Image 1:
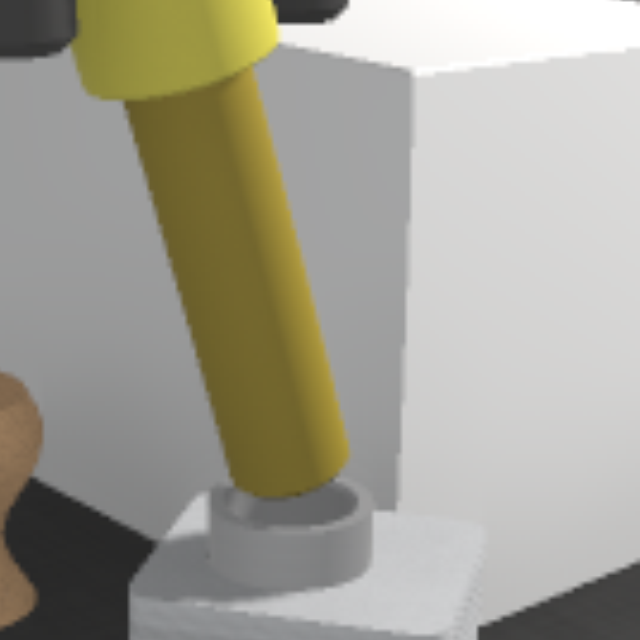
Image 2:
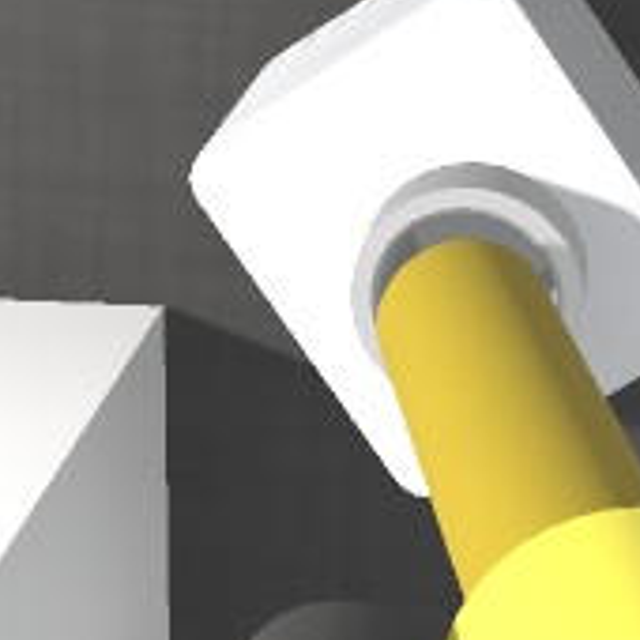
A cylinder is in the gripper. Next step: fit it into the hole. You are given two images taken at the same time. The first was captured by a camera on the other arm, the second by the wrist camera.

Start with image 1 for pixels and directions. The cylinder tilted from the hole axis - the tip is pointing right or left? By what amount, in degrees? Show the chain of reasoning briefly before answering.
Tip at (292, 470)
50 mm back along its center line: (193, 104)
If it were straight, that would be at (299, 78)
The difference has a component of 104.3 px left
At about 8.57 px/mm, that's 104.3 / 8.57 = 12.2 mm
Its back end leans asin(12.2 / 50) = 14° that way, so its tip points right
Final answer: right, 14°
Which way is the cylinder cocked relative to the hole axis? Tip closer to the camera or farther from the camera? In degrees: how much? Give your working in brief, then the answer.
If it were straight, the cylinder would be seen about 68° from end-on
It's seen about 61° from end-on
Its back end leans 68 - 61 = 7° closer to the camera, so its tip points farther from the camera
Final answer: farther, 7°
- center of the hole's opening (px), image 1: (290, 499)
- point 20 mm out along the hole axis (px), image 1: (294, 350)
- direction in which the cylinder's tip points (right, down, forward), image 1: [0.28, 0.83, 0.49]
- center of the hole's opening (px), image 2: (466, 300)
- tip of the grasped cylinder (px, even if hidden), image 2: (461, 315)
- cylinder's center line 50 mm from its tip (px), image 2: (596, 623)
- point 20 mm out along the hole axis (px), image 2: (444, 385)
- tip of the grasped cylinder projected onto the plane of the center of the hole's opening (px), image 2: (465, 300)
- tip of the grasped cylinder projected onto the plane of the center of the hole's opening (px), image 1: (291, 499)
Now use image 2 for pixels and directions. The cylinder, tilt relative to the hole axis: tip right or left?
left
